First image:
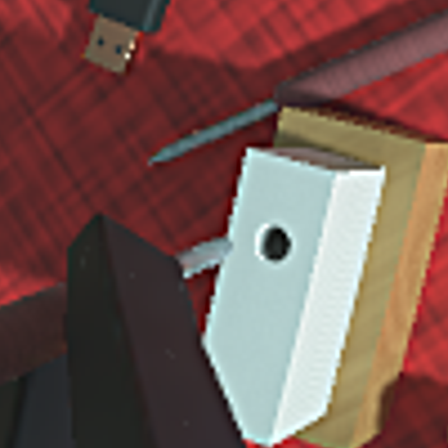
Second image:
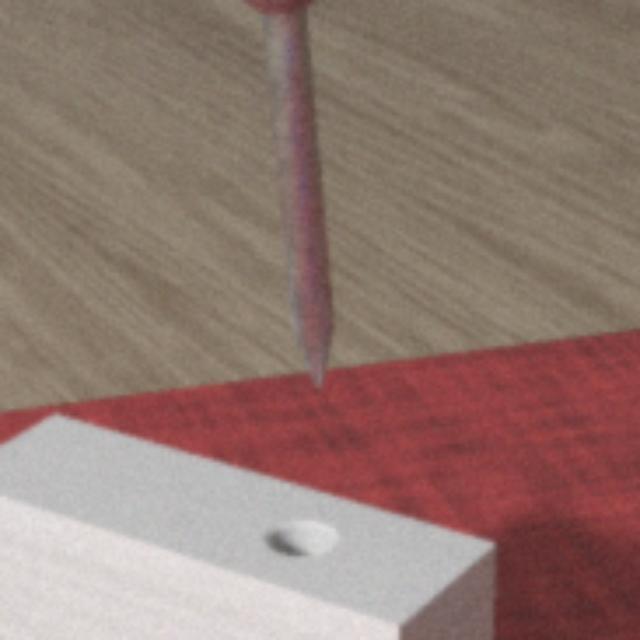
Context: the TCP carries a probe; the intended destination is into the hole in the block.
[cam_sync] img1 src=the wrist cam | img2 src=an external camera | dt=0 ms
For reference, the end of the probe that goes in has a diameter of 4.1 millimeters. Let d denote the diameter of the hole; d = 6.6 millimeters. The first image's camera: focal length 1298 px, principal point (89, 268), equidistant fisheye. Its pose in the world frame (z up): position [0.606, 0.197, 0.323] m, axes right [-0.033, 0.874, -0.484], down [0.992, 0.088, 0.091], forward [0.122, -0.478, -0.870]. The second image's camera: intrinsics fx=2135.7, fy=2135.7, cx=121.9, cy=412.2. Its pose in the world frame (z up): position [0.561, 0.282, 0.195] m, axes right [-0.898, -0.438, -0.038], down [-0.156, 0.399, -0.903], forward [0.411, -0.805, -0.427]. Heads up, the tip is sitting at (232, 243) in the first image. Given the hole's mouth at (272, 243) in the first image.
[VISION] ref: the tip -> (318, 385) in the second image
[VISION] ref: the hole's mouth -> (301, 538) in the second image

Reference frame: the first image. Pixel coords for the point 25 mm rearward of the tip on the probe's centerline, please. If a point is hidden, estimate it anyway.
(183, 264)

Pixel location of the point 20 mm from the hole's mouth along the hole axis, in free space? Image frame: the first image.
(231, 252)

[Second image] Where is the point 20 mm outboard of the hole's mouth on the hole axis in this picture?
(301, 351)

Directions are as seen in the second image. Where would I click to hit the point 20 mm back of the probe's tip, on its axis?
(300, 191)

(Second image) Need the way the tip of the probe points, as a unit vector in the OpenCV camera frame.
[0.13, 0.88, 0.46]

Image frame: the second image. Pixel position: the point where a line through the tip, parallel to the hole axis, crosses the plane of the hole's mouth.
(318, 533)

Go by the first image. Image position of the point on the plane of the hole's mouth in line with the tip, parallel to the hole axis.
(265, 237)

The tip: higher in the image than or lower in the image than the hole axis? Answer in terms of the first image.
Higher

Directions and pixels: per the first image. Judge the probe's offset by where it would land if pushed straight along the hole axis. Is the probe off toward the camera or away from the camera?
away from the camera

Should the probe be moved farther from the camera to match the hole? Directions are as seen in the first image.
No

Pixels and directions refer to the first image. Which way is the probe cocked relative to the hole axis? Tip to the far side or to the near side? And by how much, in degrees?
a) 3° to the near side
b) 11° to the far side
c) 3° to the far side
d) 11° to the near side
c

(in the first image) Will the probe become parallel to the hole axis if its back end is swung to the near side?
No
